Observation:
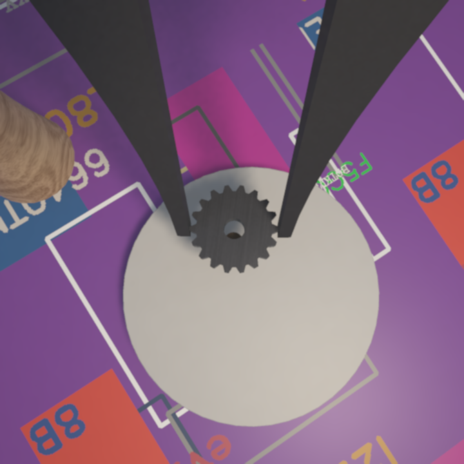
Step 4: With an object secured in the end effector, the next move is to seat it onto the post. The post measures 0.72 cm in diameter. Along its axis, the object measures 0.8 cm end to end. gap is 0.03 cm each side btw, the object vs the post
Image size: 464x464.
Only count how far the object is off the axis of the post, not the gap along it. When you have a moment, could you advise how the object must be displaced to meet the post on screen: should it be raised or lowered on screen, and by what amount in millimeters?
Lowered, 4.0 mm
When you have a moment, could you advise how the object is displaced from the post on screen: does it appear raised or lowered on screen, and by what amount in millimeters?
Raised, 4.0 mm
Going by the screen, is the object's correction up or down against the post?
The correction is down on the screen.
